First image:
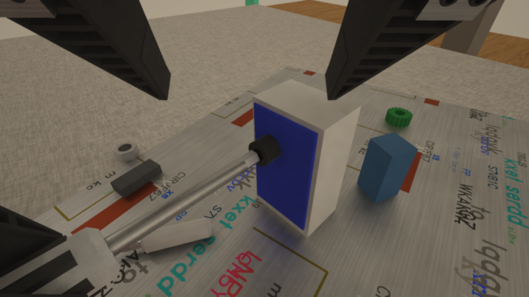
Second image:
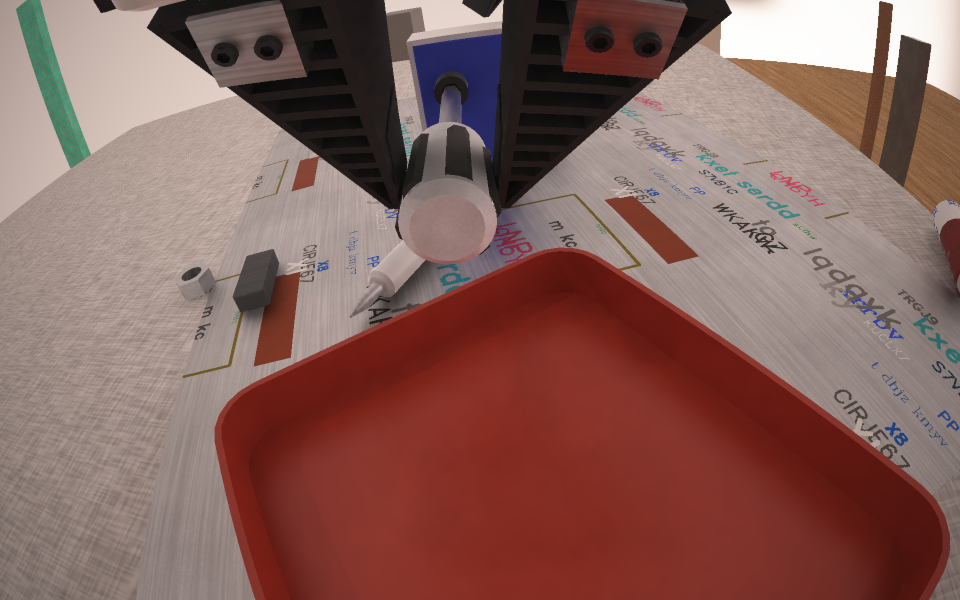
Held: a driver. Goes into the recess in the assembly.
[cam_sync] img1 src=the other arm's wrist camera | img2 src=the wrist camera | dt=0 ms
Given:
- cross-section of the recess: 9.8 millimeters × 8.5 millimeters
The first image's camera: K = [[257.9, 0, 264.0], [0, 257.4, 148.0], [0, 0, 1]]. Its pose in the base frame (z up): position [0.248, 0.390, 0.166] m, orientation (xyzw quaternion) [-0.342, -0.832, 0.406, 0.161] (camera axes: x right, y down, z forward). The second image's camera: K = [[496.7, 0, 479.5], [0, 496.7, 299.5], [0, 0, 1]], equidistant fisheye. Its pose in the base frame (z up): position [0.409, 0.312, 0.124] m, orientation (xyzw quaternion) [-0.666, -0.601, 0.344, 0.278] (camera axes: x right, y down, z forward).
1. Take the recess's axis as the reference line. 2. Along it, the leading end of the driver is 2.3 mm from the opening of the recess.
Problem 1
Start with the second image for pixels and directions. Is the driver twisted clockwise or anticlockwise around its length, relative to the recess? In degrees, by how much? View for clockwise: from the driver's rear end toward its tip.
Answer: 0°
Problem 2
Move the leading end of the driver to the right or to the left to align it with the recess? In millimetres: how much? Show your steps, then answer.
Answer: Tip at (451, 93), recess at (451, 92)
Gap along the axis ≈ 2.3 mm
Pushed straight in, it lands at (451, 92)
Its miss has a component of 0.2 px to the right
Scale that way ≈ 2.06 px/mm
Offset = 0.2 / 2.06 = 0.1 mm
Final answer: 0.1 mm left
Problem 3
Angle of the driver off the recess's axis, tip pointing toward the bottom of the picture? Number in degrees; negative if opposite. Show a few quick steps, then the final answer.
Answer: Tip at (451, 93)
50 mm back along its center line: (450, 123)
If it were straight, that would be at (450, 123)
The difference has a component of 0.4 px toward the bottom of the picture
At about 2.39 px/mm, that's 0.4 / 2.39 = 0.2 mm
Its rear end leans asin(0.2 / 50) = 0° that way
Final answer: 0
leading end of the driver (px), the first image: (255, 156)
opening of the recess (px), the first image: (257, 154)
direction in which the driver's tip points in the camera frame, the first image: [0.71, -0.44, 0.54]
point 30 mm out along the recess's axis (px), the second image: (450, 108)
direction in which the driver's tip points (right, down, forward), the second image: [-0.04, -0.61, 0.79]
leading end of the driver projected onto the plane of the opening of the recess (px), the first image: (257, 154)
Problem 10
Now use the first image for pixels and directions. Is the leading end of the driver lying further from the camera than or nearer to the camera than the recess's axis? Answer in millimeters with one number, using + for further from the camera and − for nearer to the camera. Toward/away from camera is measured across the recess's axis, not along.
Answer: -0.1
